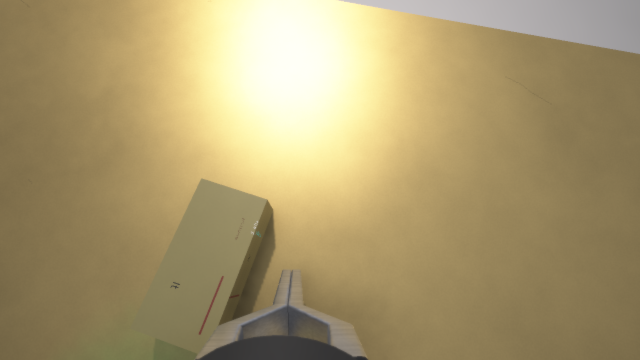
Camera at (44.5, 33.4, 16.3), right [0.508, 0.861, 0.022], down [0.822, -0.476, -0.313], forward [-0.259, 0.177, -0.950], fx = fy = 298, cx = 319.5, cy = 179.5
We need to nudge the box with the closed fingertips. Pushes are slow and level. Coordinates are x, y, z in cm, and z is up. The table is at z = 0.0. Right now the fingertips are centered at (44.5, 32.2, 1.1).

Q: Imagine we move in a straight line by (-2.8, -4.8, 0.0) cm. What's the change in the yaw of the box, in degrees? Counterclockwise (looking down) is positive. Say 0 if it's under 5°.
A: -40

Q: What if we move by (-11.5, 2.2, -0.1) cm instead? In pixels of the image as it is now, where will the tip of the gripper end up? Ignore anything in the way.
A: (232, 92)
